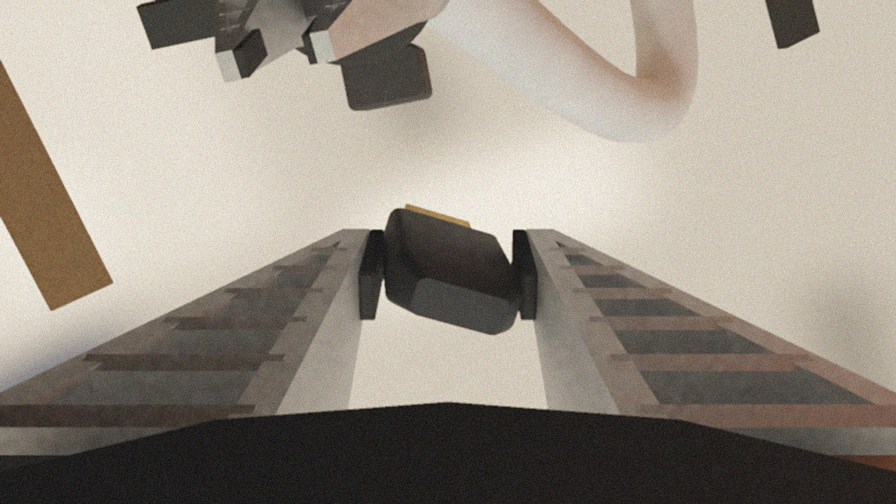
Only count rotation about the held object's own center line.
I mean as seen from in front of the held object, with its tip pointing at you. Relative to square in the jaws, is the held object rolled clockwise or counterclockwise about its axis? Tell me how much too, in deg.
18.0° counterclockwise
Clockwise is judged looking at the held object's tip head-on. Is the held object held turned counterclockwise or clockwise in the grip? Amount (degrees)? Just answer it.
18.0° counterclockwise
